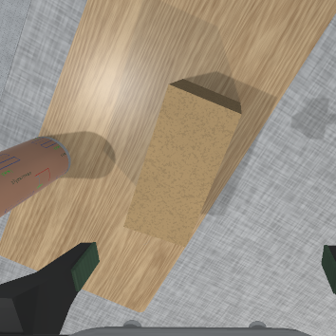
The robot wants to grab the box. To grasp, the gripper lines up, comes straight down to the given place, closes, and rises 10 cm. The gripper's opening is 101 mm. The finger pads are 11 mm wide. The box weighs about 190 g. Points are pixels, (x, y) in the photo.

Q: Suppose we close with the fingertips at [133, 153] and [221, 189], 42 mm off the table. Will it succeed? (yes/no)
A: yes
